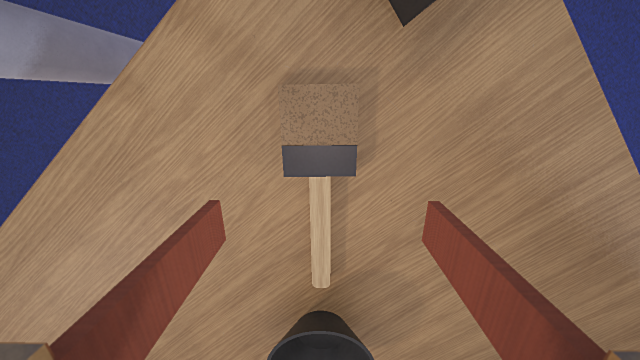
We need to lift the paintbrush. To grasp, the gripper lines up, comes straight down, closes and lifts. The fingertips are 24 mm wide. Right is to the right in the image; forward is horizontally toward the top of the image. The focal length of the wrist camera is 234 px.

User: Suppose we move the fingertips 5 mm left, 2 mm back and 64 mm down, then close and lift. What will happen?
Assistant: The fingers miss it, and close on air.

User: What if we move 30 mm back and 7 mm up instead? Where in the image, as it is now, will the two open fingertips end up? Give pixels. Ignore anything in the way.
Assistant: (225, 275) and (421, 276)

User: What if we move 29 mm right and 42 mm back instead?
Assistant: (282, 283) and (463, 285)
